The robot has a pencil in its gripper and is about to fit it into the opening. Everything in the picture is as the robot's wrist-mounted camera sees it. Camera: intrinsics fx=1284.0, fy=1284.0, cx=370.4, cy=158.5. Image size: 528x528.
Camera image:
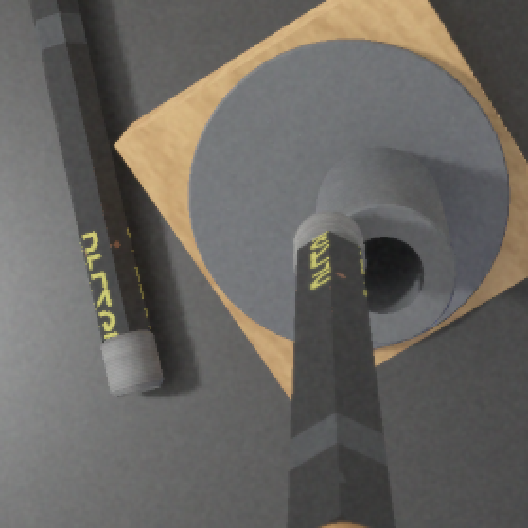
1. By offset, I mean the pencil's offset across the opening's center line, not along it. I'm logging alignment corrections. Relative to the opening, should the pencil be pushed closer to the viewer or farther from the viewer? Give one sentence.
It should be pushed farther from the viewer.

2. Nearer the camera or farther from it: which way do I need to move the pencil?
Farther from it.

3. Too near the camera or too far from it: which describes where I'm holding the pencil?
Too near the camera.

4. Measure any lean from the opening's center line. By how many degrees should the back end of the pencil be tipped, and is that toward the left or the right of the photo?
1.7°, toward the left.

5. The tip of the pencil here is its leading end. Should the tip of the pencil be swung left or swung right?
It should be swung right.

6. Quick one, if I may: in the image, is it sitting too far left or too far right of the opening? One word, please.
left

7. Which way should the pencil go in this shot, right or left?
It should go right.

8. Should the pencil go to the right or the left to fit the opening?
It should go to the right.
